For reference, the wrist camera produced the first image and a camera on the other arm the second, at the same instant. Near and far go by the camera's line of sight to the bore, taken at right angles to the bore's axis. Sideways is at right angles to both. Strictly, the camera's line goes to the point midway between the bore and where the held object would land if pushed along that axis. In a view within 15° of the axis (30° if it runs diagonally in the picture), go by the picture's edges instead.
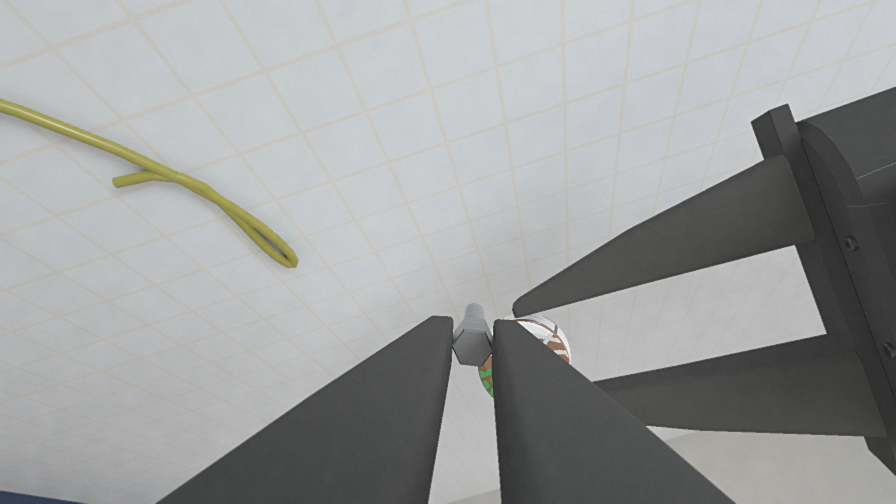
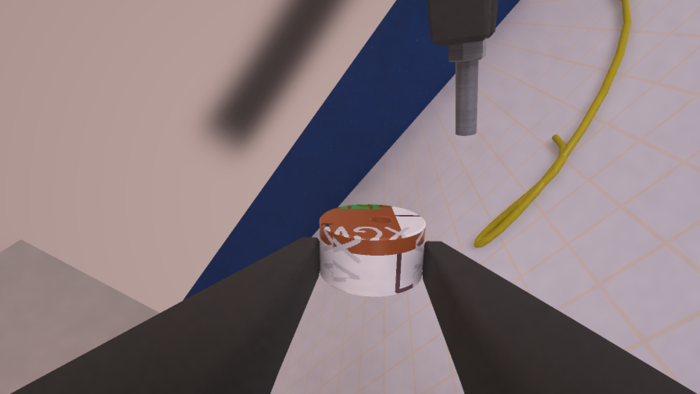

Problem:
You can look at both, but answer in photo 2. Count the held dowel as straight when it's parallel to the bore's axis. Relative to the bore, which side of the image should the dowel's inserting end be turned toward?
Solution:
Left
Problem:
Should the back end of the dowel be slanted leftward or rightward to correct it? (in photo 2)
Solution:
It should be slanted rightward.
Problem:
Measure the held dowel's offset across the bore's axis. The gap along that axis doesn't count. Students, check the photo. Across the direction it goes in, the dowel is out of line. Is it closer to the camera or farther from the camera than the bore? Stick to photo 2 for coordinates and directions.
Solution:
Farther
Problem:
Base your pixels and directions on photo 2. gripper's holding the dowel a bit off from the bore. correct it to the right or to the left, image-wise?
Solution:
to the left
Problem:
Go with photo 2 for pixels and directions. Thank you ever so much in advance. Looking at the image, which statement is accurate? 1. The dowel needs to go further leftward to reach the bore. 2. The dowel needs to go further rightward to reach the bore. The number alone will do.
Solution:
1
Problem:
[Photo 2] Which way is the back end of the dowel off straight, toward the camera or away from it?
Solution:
Toward the camera, by 11°.
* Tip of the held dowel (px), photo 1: (474, 312)
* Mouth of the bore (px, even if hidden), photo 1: (520, 359)
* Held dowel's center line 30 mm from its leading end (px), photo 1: (472, 341)
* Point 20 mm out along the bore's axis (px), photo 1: (514, 375)
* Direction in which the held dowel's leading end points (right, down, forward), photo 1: [0.07, -0.13, 0.99]
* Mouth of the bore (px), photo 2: (381, 219)
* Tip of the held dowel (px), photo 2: (465, 133)
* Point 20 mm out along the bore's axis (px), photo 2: (383, 164)
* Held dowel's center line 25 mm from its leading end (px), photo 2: (467, 54)
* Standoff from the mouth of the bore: 30.7 mm
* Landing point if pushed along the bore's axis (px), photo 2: (457, 218)
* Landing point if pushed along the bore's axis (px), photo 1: (489, 298)
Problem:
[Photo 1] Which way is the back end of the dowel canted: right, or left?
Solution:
It's canted right.
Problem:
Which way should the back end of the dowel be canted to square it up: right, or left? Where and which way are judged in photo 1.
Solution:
It should be canted left.
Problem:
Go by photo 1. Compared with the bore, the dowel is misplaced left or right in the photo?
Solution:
Left
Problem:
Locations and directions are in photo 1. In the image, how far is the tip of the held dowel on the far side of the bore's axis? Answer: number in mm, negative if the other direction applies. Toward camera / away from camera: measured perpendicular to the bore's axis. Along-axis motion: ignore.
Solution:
-14.9
